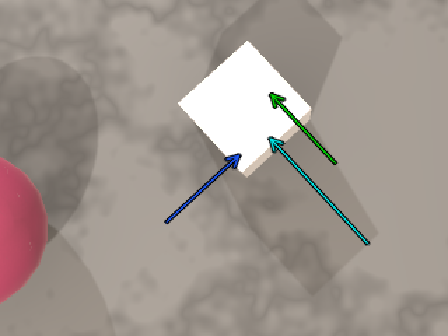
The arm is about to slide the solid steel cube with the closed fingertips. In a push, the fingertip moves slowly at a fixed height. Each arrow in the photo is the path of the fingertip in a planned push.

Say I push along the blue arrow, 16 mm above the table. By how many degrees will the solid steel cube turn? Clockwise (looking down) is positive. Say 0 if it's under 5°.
-16
